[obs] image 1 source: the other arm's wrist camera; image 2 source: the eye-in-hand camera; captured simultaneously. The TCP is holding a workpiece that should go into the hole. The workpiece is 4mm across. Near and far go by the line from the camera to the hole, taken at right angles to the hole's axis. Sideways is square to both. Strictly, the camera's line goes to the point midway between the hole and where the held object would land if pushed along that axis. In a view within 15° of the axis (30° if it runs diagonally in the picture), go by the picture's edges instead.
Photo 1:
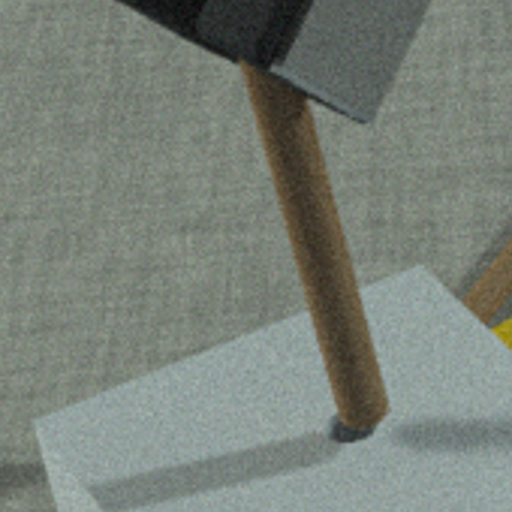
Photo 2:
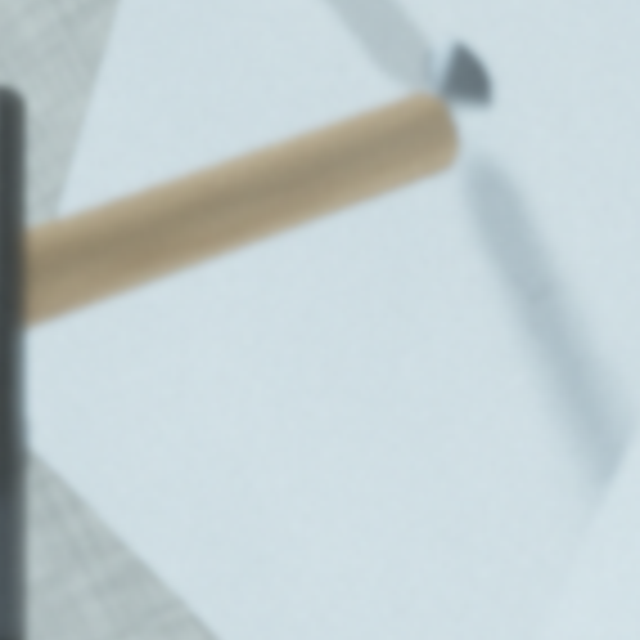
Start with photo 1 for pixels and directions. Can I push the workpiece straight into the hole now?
No. Tilt the workpiece's rear end 5° right and 5° towards the camera, pivoting on its tip. Move the workpiece 1.3 mm left and 1.5 mm away from the camera. Then slide it straight in.
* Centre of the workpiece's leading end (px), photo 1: [365, 417]
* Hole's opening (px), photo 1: [350, 426]
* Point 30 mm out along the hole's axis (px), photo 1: [290, 89]
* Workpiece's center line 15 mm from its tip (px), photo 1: [319, 249]
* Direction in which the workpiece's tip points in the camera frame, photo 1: [0.16, 0.77, 0.62]
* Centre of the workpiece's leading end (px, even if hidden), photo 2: [433, 130]
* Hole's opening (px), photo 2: [459, 81]
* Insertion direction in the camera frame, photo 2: [0.73, -0.28, 0.62]
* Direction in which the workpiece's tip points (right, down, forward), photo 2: [0.73, -0.16, 0.67]
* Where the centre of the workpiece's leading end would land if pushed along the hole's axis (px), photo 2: [457, 118]
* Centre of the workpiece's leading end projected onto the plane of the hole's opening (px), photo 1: [368, 434]
